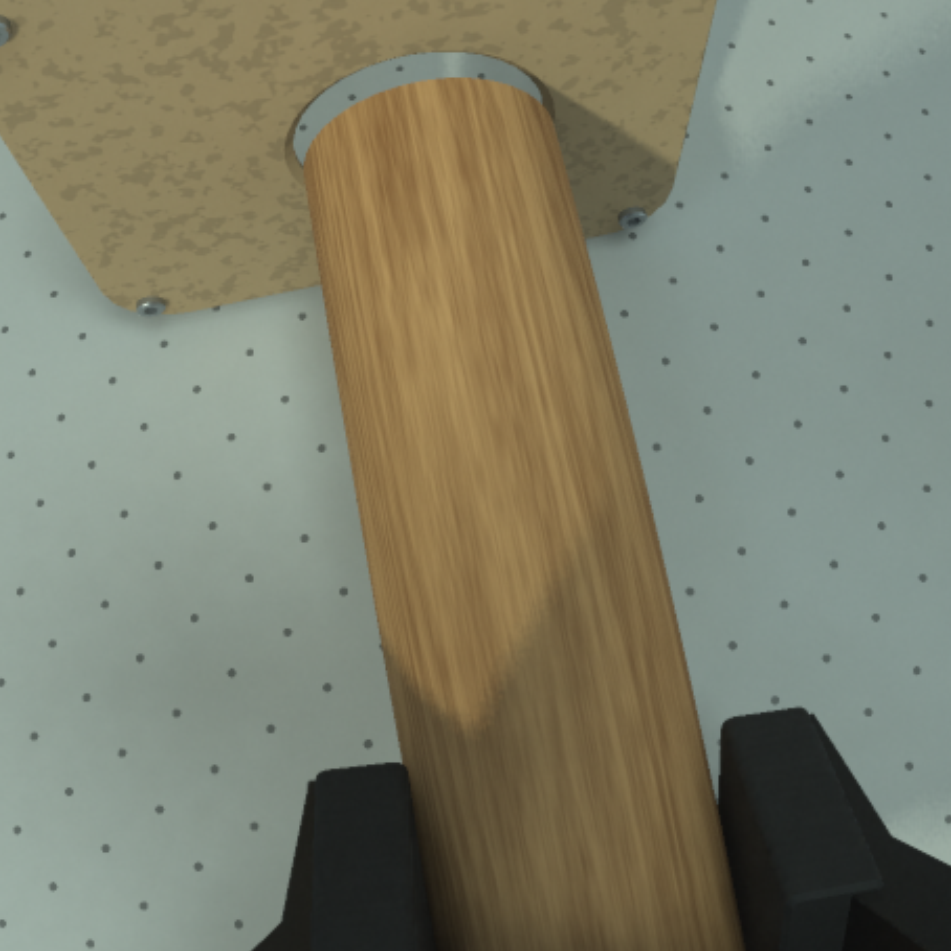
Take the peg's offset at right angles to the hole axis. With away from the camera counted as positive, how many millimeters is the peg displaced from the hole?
-1.0 mm
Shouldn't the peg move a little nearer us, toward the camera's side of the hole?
No
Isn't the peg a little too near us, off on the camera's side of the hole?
Yes
